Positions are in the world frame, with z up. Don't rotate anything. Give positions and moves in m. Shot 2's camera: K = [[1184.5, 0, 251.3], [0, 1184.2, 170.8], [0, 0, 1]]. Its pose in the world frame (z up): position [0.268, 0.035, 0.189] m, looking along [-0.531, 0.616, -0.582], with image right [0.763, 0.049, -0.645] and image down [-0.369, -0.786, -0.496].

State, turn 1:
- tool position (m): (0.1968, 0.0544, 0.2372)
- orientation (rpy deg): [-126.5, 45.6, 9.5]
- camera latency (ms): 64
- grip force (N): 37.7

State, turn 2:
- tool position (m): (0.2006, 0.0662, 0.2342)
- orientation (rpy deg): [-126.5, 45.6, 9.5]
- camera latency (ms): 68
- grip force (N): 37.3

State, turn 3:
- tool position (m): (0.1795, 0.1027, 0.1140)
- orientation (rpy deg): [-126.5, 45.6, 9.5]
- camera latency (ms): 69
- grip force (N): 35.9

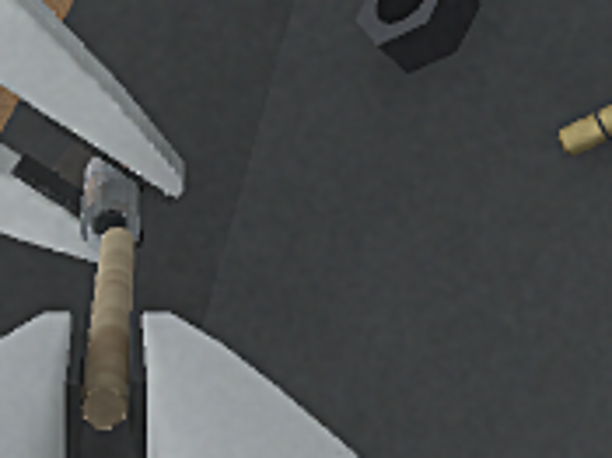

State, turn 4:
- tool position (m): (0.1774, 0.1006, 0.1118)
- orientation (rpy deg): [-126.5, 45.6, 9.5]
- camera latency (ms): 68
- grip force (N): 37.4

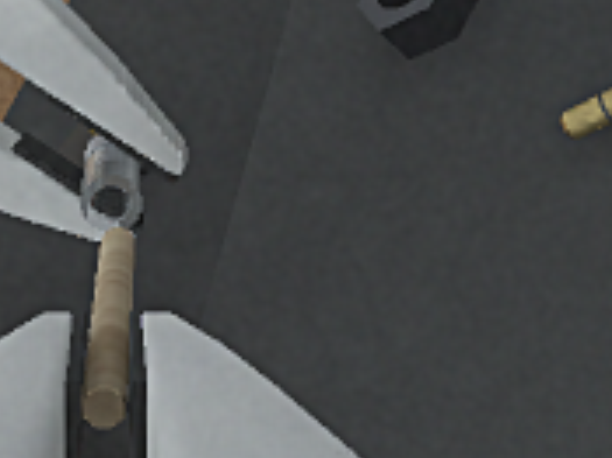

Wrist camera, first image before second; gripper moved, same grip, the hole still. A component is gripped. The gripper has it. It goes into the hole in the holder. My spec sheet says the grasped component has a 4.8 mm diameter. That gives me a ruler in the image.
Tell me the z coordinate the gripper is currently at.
0.1118
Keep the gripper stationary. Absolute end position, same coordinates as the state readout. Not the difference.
(0.1774, 0.1006, 0.1118)
